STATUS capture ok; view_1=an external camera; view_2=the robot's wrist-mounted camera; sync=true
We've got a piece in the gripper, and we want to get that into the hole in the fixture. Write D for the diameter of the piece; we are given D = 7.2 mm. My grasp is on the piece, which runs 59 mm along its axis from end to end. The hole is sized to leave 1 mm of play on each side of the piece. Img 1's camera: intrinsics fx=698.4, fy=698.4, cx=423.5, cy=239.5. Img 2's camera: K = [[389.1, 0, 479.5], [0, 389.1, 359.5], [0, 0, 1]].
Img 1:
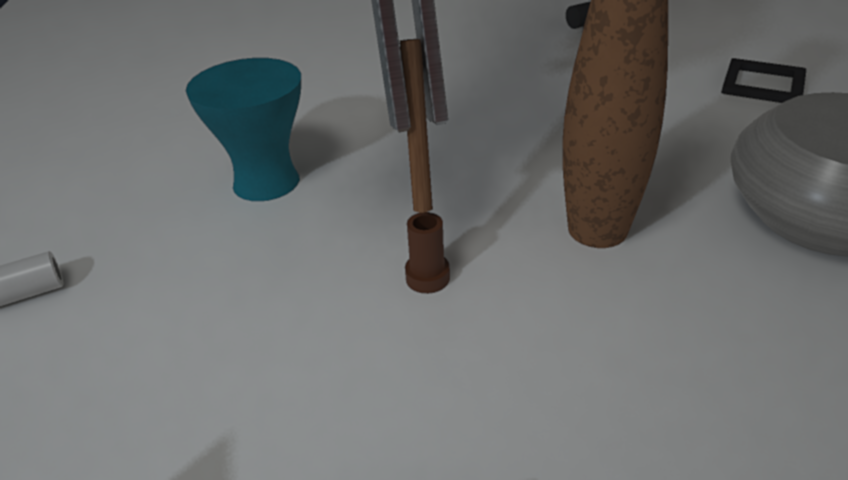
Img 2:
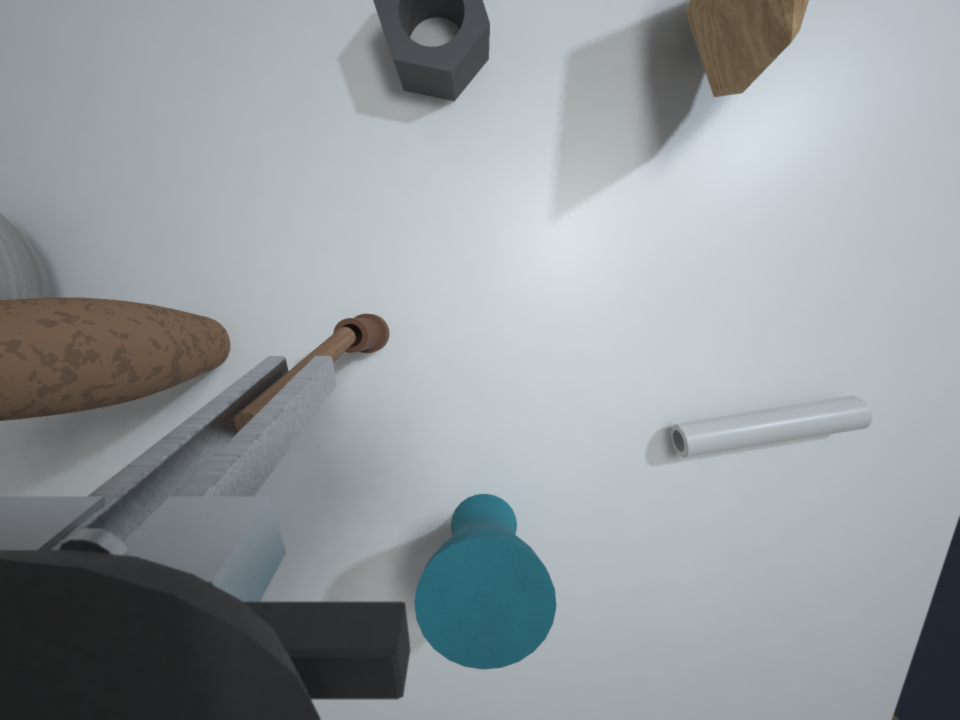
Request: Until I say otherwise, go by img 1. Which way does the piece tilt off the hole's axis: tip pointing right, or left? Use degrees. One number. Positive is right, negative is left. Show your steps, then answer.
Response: Tip at [423, 209]
50 mm back along its center line: [412, 68]
If it were straight, that would be at [416, 81]
The difference has a component of 3.1 px left
At about 3.05 px/mm, that's 3.1 / 3.05 = 1.0 mm
Its tail end leans asin(1.0 / 50) = 1° that way, so its tip points right
Answer: 1
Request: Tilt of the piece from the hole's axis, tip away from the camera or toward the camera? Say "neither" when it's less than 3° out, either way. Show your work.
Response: If it were straight, the piece would be seen about 54° from end-on
It's seen about 72° from end-on
Its tail end leans 72 - 54 = 18° away from the camera, so its tip points toward the camera
Answer: Toward
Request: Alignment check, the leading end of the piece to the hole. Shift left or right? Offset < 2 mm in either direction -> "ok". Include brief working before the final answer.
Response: Tip at [423, 209], hole at [424, 222]
Gap along the axis ≈ 6.2 mm
Pushed straight in, it lands at [423, 222]
Its miss has a component of 0.9 px left
Scale that way ≈ 2.72 px/mm
Offset = 0.9 / 2.72 = 0.3 mm
Answer: ok
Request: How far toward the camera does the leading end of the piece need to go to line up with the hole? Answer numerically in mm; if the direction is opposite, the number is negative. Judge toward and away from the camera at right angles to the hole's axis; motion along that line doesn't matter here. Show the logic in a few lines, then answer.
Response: Img 1: tip at [423, 209], hole at [424, 222]
Img 2: tip at [345, 336], hole at [350, 335]
Let g be the gap along the axis, d the offset away from img 1's camera, and s the offset to the right in img 1
s ≈ -0.3 mm
In img 1 it looks 4.9 mm out along the axis: 0.8 g + 0.6 d = 4.9
In img 2 it looks 0.1 mm across the axis (down is positive): 0.92 d - 0.38 s = 0.1
Solving: g = 6.1 mm, d = 0.0 mm
Answer: 0.0
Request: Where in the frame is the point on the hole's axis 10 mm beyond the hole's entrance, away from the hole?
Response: [423, 200]
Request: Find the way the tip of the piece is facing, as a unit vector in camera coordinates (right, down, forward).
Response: [0.07, 0.94, 0.35]
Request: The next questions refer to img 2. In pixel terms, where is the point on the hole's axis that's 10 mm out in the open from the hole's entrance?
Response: [341, 336]
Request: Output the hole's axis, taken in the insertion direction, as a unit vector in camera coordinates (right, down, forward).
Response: [0.00, -0.10, 0.99]
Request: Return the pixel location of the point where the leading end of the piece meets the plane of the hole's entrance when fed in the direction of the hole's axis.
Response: [351, 335]
